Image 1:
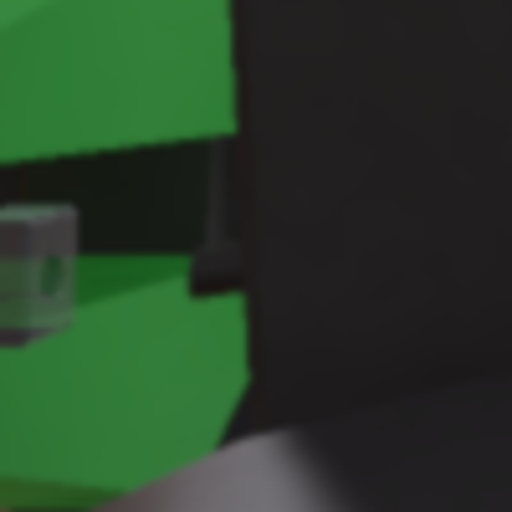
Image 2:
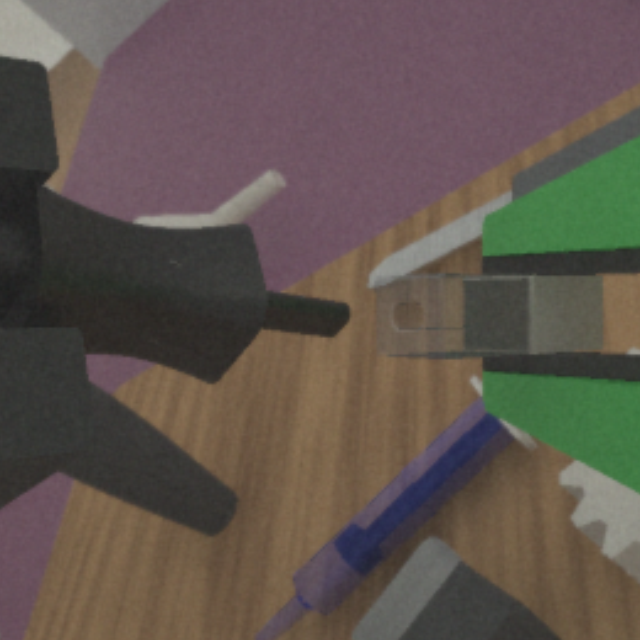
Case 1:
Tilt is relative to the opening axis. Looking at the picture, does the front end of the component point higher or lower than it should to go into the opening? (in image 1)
lower

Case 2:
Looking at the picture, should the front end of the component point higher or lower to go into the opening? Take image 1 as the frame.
higher

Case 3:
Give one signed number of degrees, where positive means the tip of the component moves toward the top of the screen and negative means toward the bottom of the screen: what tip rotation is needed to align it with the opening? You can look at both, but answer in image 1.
8

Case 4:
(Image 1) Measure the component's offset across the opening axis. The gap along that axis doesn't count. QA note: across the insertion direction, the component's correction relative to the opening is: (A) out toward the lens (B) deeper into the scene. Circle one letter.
A

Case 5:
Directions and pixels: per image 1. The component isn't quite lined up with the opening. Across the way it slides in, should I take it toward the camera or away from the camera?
toward
